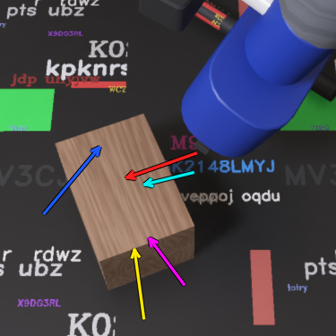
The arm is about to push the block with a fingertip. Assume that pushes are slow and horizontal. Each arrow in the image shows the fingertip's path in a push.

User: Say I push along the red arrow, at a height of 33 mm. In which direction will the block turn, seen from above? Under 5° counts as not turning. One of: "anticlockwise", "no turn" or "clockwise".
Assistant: anticlockwise

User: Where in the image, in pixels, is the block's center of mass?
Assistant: (126, 202)

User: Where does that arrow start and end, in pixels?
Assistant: From (195, 153) to (127, 177)
